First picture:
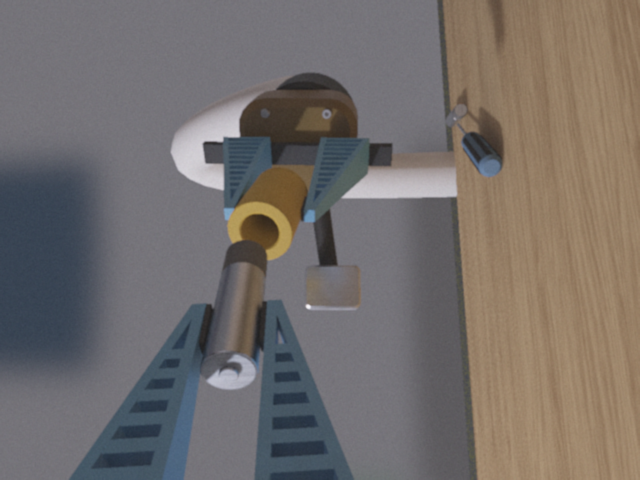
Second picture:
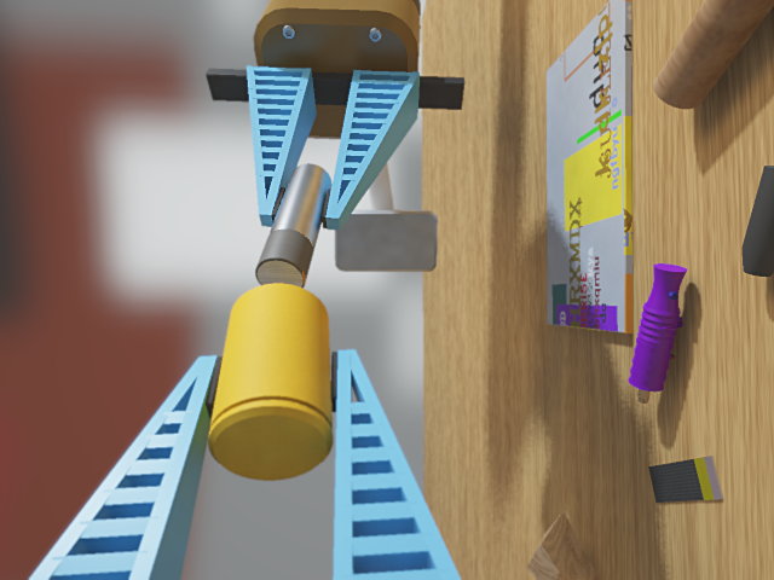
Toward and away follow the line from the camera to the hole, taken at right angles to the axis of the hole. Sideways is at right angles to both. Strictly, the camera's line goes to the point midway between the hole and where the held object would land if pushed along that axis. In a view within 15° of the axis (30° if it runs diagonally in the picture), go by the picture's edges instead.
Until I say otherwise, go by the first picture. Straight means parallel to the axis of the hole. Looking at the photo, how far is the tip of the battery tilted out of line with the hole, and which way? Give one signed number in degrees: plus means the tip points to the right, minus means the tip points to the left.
-11°

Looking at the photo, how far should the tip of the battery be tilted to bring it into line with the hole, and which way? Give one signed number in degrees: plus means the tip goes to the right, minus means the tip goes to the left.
11°

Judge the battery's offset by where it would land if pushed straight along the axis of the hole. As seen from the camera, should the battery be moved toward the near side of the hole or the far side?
near
